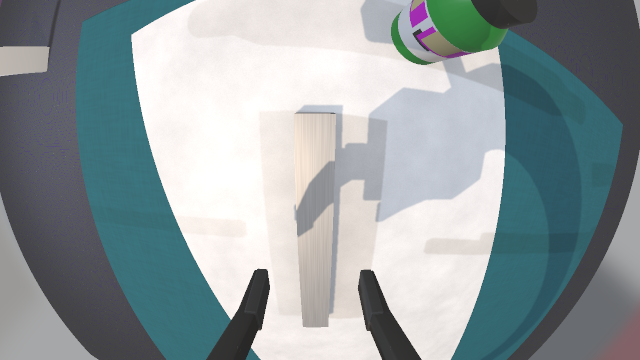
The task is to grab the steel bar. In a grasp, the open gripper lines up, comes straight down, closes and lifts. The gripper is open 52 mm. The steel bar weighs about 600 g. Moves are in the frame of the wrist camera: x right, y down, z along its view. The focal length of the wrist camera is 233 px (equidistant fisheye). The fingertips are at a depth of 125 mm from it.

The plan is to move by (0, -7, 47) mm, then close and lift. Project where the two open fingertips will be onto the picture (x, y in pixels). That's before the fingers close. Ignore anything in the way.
(281, 245) and (349, 245)

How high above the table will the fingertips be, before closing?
9 mm

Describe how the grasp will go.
It's held firmly, and lifts cleanly.
